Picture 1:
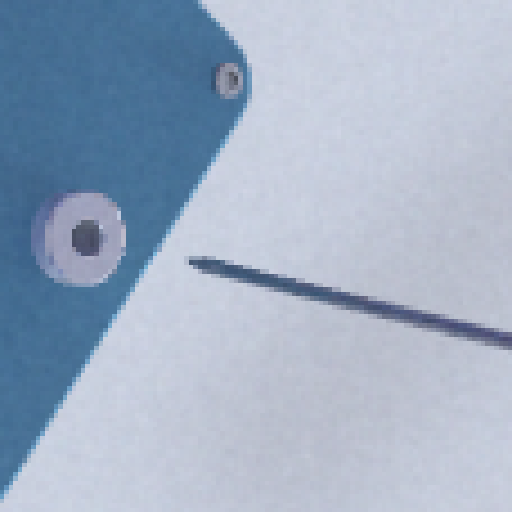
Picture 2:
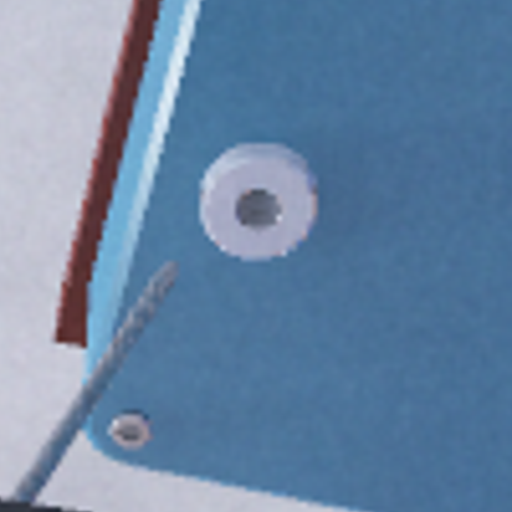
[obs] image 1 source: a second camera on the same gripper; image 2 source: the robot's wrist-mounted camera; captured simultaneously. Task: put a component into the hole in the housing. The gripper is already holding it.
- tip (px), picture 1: (185, 260)
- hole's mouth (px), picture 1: (87, 237)
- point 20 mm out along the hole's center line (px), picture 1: (195, 241)
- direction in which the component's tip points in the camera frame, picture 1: [-0.78, -0.22, 0.59]
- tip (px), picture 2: (176, 261)
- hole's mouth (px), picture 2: (259, 209)
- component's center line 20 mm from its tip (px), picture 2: (114, 357)
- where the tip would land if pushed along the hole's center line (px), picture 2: (177, 218)
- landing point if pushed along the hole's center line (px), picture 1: (141, 258)
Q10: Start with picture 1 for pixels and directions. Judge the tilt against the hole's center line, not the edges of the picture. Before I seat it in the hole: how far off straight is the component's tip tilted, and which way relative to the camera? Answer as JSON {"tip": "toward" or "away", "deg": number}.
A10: {"tip": "toward", "deg": 12}
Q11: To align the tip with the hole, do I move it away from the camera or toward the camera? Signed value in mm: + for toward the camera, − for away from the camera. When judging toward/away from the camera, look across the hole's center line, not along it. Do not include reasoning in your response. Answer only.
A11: 7.3
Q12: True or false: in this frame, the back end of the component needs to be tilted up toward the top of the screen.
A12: True
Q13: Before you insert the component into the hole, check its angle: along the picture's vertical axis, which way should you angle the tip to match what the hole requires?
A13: Down
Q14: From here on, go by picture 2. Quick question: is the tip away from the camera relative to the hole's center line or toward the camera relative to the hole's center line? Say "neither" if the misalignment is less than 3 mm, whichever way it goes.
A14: neither
